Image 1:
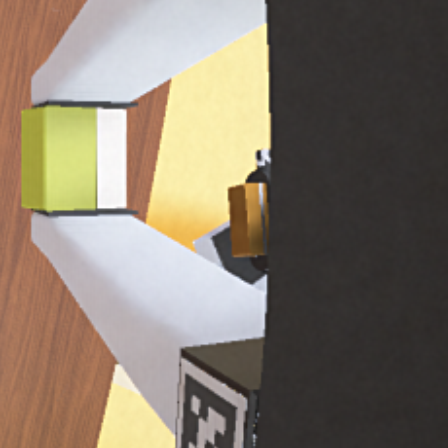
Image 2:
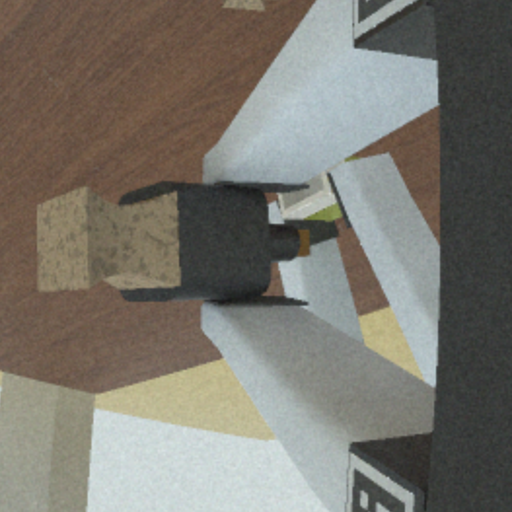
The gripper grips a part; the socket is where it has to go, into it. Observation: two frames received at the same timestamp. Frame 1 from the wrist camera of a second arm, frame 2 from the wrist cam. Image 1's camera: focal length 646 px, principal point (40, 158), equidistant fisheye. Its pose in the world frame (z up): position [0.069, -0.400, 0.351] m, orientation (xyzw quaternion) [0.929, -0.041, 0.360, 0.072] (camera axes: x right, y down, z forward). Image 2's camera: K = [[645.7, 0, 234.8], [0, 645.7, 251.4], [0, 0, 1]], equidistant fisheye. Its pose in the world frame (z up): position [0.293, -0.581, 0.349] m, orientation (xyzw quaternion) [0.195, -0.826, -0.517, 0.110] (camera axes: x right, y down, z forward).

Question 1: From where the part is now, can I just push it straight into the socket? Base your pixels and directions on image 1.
No. Swing the part's tail end 3.2° toward the top of the picture, pivoting on its tip. Roll it 11.2° anticlockwise, as seen from its tail end. Shift the part 17.5 mm toward the top of the picture and 23.7 mm away from the viewer. Then push it straight in.
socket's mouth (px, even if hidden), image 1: (111, 158)
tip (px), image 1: (238, 220)
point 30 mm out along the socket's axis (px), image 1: (195, 158)
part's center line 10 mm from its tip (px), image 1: (264, 220)
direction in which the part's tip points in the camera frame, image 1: [-0.89, -0.06, -0.45]
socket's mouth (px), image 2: (301, 186)
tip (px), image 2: (287, 245)
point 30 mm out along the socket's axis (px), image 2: (224, 180)
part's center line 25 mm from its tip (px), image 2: (213, 244)
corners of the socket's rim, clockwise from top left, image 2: (279, 184), (319, 162), (324, 189), (284, 209)
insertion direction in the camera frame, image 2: [0.83, 0.00, 0.56]
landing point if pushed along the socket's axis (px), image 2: (348, 246)
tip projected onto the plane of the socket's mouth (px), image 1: (168, 226)
